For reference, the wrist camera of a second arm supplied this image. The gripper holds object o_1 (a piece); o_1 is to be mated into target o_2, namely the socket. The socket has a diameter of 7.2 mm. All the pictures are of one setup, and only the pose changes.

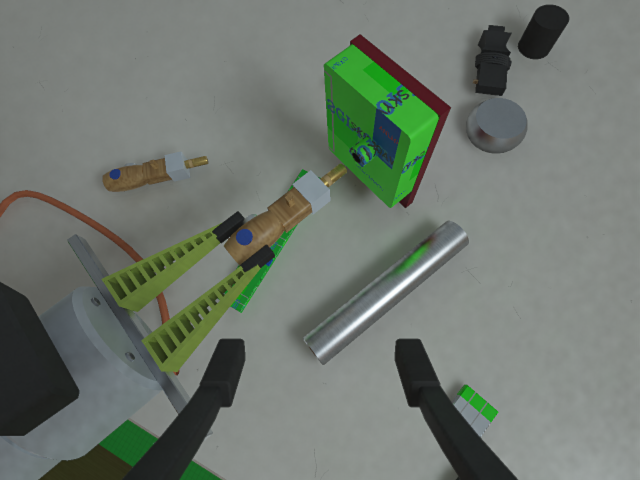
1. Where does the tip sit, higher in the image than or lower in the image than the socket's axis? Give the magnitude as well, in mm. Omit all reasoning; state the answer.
0.0 mm
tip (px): [343, 167]
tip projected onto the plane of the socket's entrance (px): [356, 158]

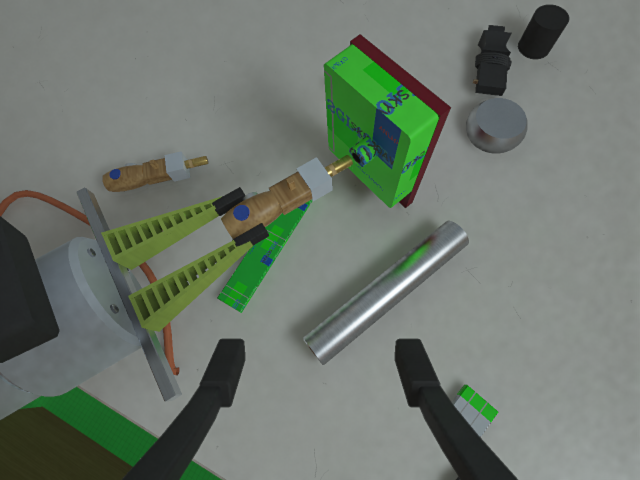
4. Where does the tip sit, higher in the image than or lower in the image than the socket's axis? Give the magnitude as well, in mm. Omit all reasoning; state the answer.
higher, 1.5 mm
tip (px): [349, 159]
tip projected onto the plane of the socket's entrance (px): [354, 156]

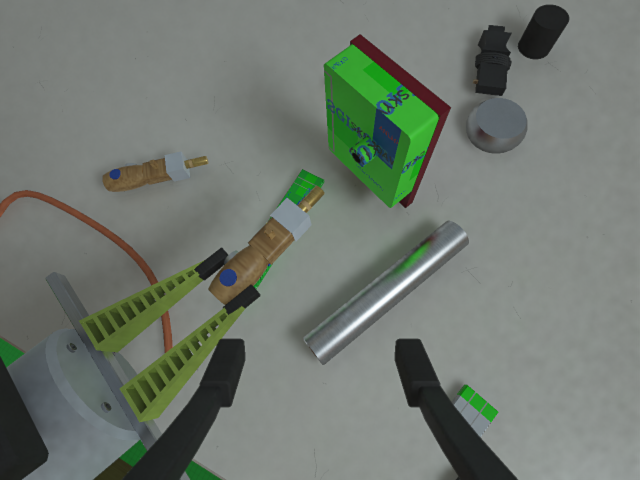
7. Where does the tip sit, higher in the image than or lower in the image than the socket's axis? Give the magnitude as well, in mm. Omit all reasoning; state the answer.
lower, 1.7 mm
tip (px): [320, 189]
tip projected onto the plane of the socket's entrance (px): [359, 159]

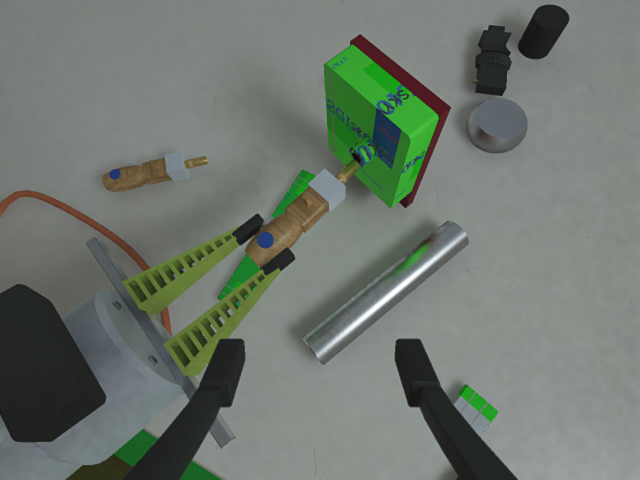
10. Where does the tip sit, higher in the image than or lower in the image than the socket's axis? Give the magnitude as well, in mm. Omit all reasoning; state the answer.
lower, 2.8 mm
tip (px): [356, 164]
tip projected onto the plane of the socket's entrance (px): [359, 161]
